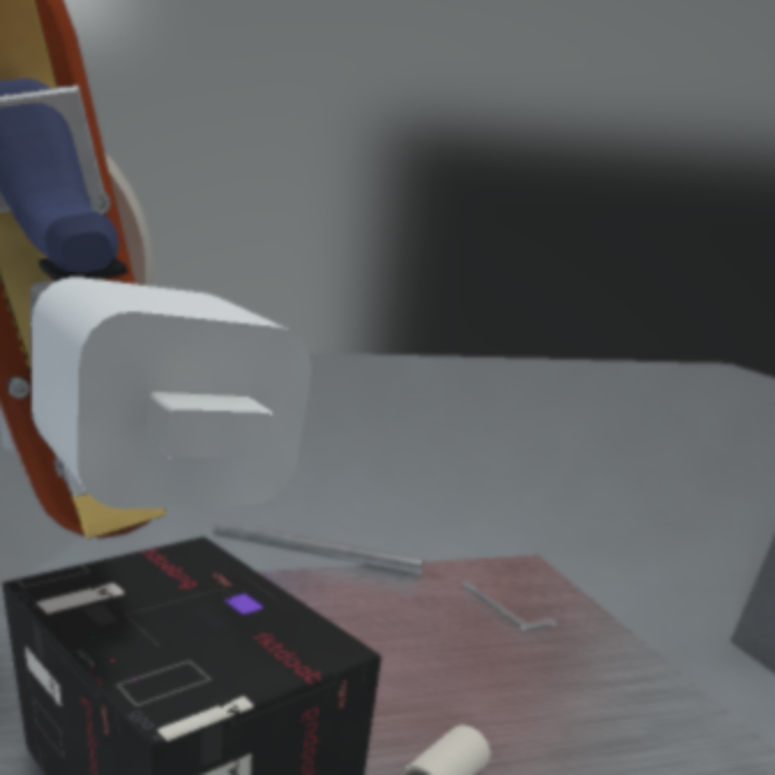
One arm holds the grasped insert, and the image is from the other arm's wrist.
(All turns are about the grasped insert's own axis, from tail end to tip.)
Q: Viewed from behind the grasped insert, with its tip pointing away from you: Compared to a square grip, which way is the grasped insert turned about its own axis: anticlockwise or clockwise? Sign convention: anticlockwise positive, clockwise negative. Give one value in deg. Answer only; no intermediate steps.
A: +18
